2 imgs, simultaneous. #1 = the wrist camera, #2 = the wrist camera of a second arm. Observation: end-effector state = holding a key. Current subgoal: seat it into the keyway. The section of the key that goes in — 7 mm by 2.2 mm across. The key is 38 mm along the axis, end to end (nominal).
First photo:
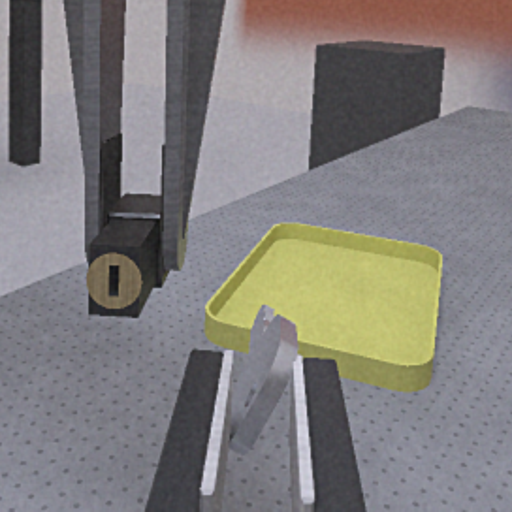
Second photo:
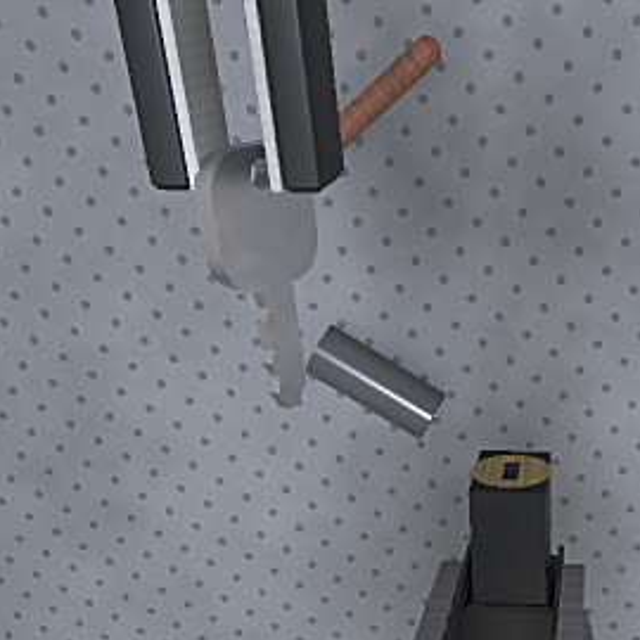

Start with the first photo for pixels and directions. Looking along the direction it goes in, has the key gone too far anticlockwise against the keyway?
No

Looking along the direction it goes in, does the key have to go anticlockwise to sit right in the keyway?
Yes

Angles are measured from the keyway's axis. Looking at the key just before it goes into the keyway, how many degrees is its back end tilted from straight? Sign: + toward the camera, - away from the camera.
+2°

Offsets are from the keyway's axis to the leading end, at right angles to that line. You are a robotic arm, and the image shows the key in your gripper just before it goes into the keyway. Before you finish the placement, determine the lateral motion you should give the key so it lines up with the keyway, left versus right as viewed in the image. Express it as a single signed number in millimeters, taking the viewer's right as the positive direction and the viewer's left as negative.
-33.3 mm

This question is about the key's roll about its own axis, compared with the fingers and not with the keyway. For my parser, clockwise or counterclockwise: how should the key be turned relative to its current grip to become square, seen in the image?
counterclockwise

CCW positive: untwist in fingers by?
+27°

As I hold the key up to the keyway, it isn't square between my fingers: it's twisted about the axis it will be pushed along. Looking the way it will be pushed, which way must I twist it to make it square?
Counterclockwise
